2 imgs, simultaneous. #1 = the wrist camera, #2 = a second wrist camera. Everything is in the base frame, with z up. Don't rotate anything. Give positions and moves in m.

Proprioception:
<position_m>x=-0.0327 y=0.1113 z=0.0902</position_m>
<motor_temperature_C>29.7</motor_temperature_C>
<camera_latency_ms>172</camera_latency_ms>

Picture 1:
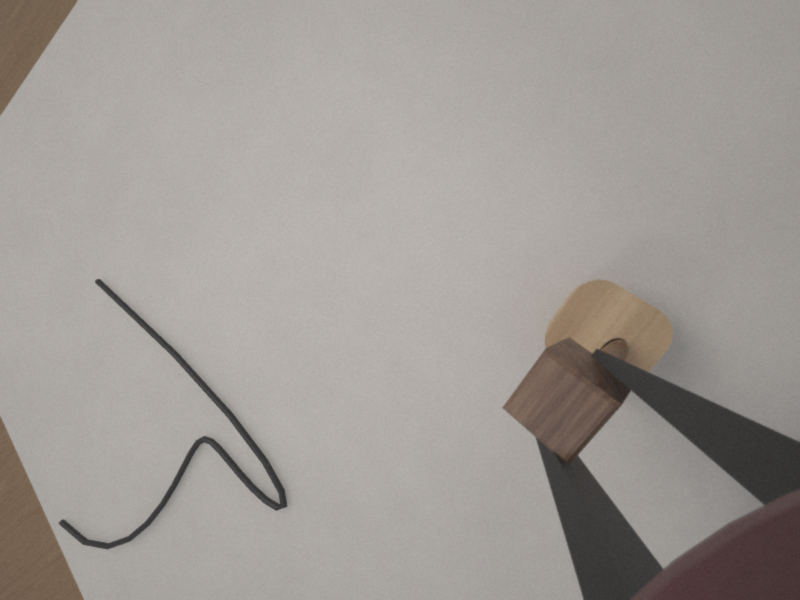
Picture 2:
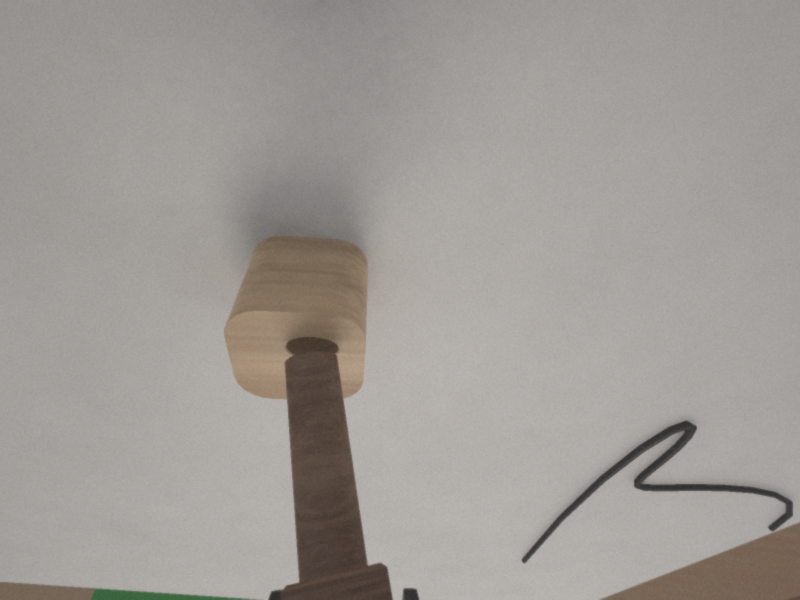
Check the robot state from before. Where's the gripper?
x=-0.0327 y=0.1113 z=0.0902
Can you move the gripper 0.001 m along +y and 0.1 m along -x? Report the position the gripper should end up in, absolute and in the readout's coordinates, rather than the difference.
x=-0.1327 y=0.1123 z=0.0902
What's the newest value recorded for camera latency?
172 ms
